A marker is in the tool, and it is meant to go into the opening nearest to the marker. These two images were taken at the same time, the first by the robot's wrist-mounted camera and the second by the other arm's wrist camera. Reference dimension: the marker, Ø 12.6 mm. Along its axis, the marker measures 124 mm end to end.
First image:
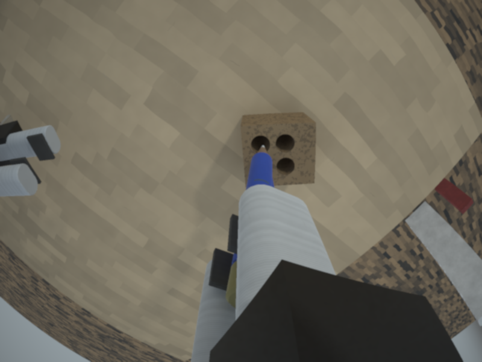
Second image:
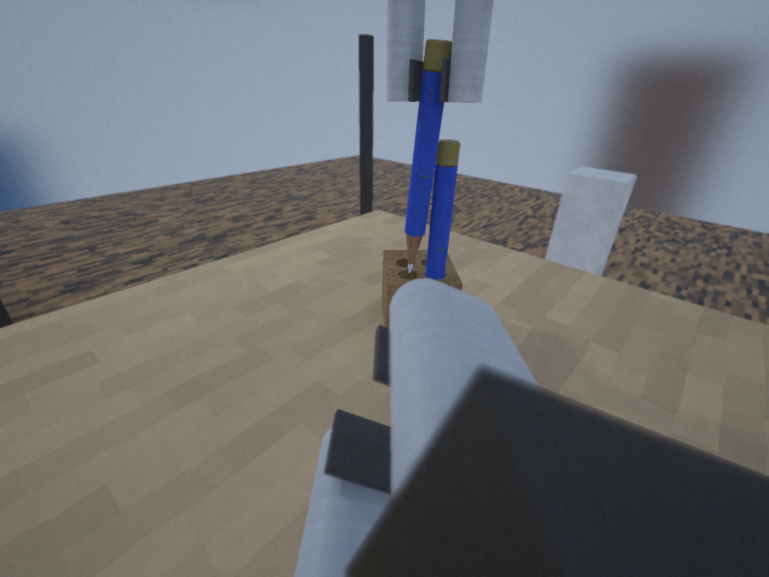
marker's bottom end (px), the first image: (263, 146)
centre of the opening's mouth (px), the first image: (260, 144)
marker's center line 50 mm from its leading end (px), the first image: (260, 178)
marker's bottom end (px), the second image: (409, 272)
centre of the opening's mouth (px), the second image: (408, 274)
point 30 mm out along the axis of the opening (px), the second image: (411, 230)
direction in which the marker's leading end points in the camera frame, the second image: [-0.08, 0.82, 0.56]
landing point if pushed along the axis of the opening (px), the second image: (409, 273)
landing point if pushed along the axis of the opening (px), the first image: (263, 145)
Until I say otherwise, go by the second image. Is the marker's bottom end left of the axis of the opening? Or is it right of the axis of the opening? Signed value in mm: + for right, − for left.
0.7
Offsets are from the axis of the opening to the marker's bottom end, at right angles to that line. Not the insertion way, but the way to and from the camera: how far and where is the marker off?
1.8 mm too far from the camera
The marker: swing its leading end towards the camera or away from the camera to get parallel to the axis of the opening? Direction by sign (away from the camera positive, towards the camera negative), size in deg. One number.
-4
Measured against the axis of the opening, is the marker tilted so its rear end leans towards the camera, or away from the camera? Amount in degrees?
towards, 4°
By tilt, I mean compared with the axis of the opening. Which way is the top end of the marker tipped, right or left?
It's tipped right.
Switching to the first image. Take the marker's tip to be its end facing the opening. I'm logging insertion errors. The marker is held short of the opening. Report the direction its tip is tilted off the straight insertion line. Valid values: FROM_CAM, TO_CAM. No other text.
TO_CAM
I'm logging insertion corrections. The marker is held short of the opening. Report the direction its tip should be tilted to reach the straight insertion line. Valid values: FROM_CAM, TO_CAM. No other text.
FROM_CAM
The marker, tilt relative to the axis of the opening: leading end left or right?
right
